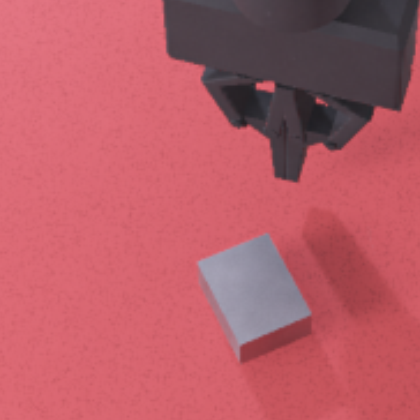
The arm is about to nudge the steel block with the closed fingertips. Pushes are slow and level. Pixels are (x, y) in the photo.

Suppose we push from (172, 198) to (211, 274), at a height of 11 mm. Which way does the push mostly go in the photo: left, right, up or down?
down

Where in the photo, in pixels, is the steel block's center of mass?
(254, 298)

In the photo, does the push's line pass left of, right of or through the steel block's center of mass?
Left of it

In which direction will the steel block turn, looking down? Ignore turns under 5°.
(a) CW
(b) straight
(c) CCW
c
